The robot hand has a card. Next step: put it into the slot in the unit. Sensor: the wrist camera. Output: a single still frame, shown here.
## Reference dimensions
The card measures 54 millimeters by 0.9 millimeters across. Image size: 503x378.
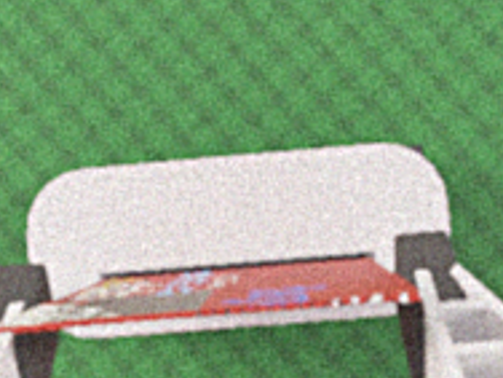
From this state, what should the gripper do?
It's lined up and straight, so slide it straight in.
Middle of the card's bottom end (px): (235, 271)
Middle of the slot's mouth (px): (236, 269)
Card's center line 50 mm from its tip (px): (221, 291)
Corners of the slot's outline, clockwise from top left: (98, 273), (375, 251), (376, 265), (99, 287)
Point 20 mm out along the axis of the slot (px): (231, 276)
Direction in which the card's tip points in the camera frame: [0.05, 0.02, 1.00]
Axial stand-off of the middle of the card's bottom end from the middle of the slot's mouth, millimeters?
Can't tell exactly when looking along the axis: probably 0 to 18 mm. A side view would help.
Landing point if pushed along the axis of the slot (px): (236, 270)
